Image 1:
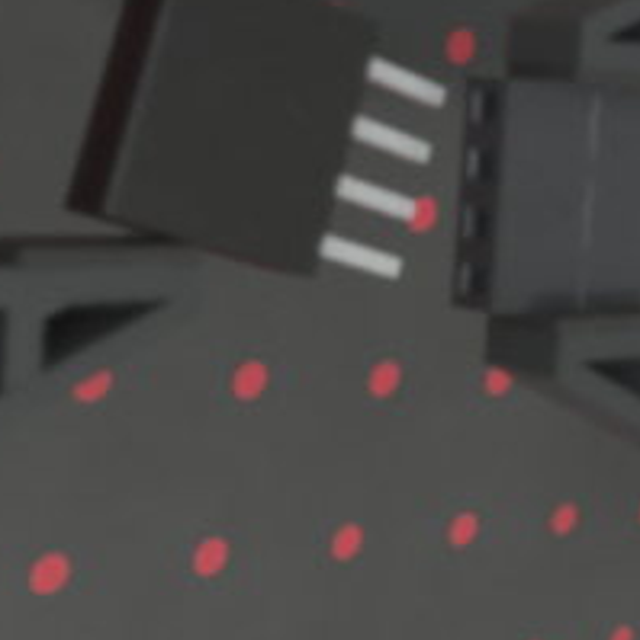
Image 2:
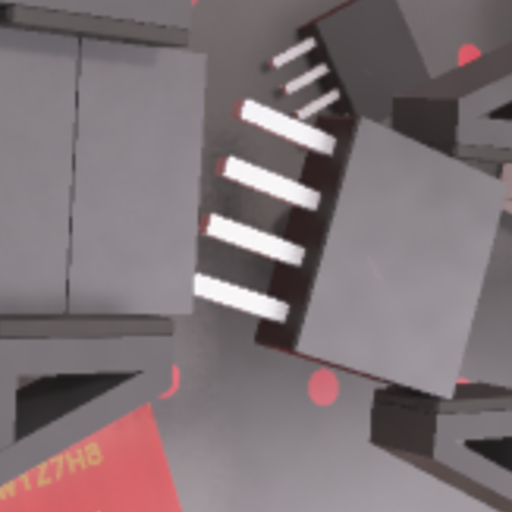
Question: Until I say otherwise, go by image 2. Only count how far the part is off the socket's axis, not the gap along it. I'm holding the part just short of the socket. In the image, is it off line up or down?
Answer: down
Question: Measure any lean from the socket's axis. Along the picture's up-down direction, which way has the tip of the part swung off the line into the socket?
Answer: Upward
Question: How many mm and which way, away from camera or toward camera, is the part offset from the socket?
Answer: 2.6 mm away from the camera.
